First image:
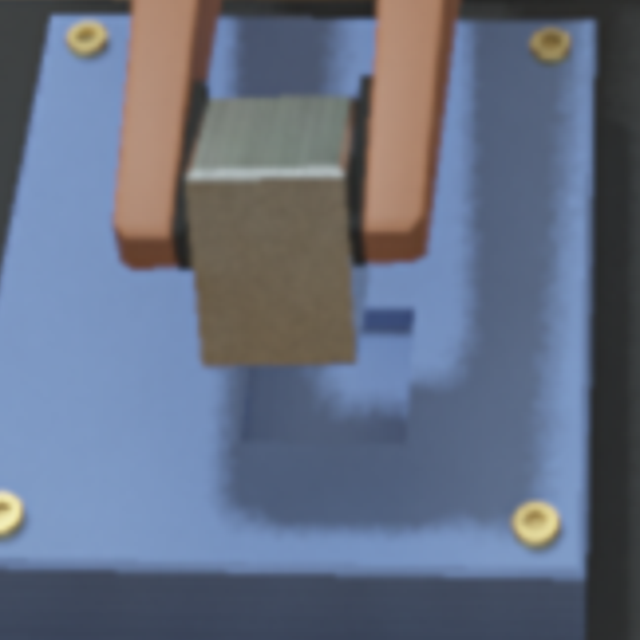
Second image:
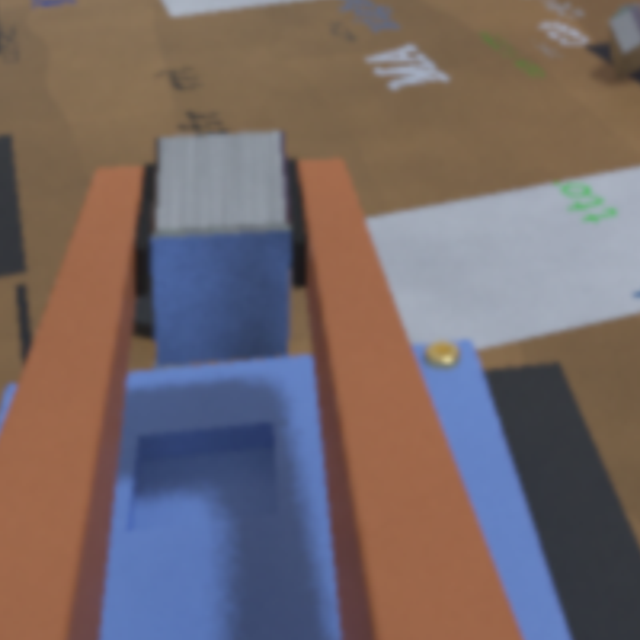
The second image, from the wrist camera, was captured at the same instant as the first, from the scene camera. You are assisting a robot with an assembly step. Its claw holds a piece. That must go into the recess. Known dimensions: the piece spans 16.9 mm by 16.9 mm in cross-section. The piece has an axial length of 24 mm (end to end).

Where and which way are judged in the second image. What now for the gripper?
Swing the piece's top 21 deg further from the camera, pivoting on its lower end. Shift the piece 3.5 mm to the left and 6.9 mm nearer to the camera. Then push it straight in.

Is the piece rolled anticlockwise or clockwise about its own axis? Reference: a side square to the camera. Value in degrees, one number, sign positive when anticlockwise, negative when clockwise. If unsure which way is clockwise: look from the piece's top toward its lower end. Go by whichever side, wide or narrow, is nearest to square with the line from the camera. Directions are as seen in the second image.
0
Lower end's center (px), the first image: [287, 327]
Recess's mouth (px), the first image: [329, 374]
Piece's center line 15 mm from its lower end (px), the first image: [278, 207]
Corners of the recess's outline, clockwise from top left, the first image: [256, 306], [414, 308], [405, 444], [240, 441]
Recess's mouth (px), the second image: [204, 472]
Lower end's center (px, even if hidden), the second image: [222, 310]
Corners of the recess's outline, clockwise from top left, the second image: [138, 435], [273, 421], [278, 514], [126, 531]
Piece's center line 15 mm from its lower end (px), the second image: [221, 230]
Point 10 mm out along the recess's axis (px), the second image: [200, 402]
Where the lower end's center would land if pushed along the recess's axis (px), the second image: [229, 436]
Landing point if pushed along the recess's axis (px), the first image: [296, 425]

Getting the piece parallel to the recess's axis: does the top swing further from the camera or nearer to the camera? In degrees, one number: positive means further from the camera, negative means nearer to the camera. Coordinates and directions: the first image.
-21

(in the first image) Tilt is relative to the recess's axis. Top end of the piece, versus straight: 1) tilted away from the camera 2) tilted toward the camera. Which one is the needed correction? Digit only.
2
